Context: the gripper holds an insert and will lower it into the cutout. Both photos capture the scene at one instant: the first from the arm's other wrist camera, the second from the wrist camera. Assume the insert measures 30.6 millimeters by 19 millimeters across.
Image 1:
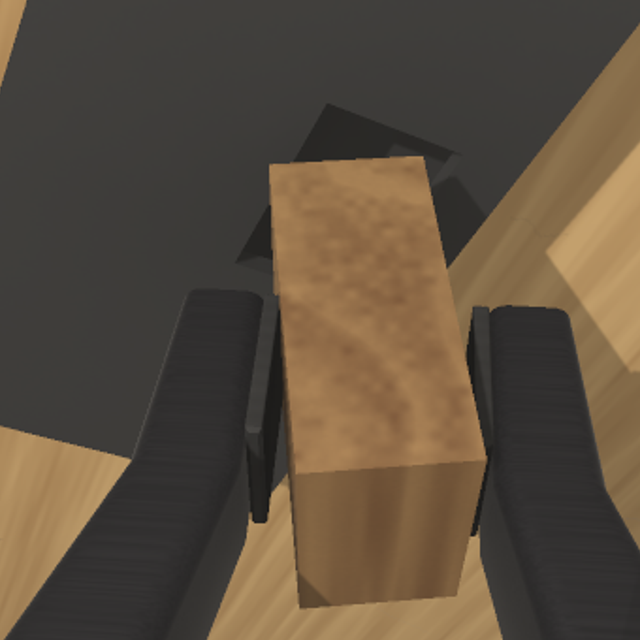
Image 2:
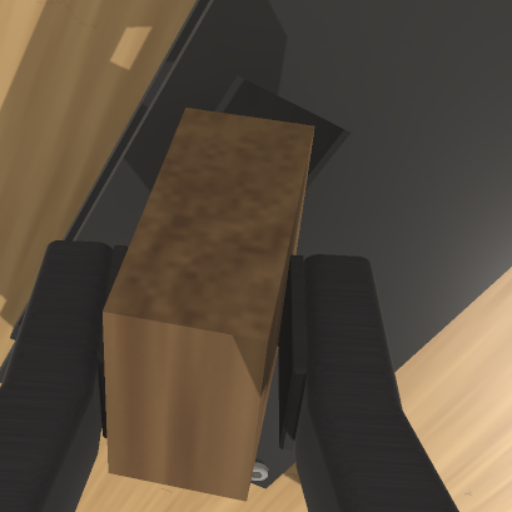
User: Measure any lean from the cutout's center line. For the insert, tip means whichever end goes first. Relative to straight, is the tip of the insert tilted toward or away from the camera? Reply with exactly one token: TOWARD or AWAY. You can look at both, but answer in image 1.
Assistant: TOWARD

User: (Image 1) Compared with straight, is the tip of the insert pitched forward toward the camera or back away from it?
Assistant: The tip is pitched forward toward the camera.

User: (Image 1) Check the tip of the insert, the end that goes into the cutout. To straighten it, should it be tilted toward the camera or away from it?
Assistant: Away from it

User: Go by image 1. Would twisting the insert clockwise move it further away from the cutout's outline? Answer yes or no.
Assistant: No

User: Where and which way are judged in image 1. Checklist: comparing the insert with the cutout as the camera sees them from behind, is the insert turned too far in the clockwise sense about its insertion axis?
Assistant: No

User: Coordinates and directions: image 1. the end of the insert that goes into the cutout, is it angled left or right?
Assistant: left

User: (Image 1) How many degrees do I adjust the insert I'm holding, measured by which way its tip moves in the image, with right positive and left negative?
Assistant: 5°
